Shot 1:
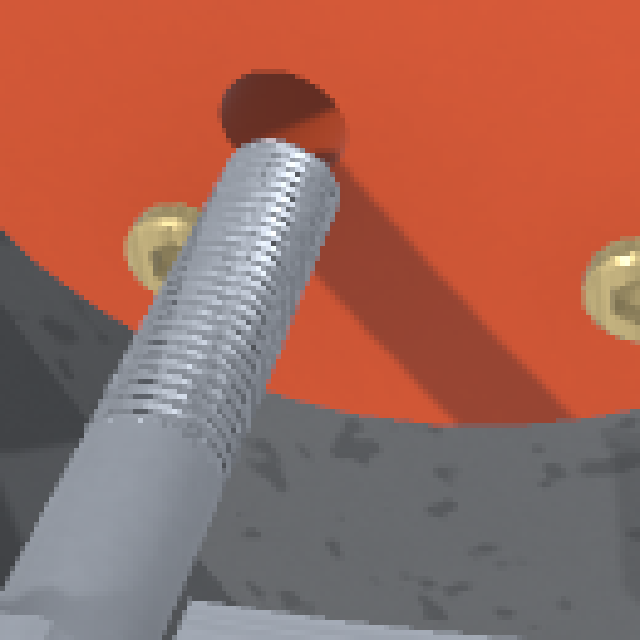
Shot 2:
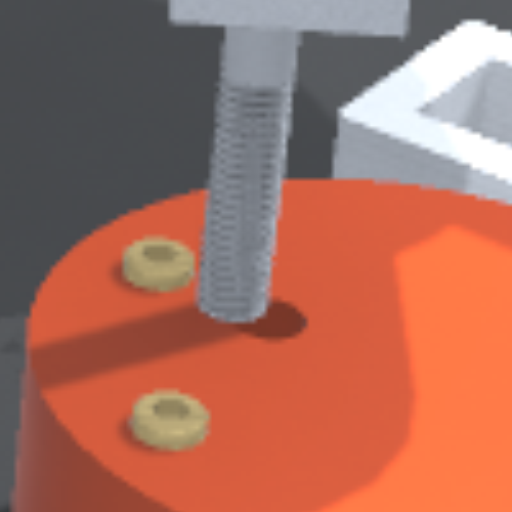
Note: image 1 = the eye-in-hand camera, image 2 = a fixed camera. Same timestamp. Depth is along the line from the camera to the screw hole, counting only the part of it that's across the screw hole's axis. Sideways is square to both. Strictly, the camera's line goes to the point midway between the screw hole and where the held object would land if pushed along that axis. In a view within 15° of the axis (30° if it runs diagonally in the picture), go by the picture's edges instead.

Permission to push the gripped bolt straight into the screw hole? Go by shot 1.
No. Move the gripped bolt 0.13 cm left and 0.27 cm toward the camera. Then push it straight in.
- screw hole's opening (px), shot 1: [282, 124]
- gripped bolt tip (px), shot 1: [283, 185]
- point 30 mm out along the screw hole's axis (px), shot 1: [84, 526]
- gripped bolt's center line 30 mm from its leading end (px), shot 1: [90, 599]
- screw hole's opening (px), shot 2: [267, 318]
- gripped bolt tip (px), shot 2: [231, 304]
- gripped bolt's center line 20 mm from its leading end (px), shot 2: [255, 92]
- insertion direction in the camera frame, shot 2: [-0.02, 0.89, 0.46]
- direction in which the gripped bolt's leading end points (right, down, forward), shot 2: [-0.02, 0.89, 0.46]
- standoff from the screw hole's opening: 0.11 cm
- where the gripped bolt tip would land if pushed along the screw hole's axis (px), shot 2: [230, 315]
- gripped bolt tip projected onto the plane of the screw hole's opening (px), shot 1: [288, 173]
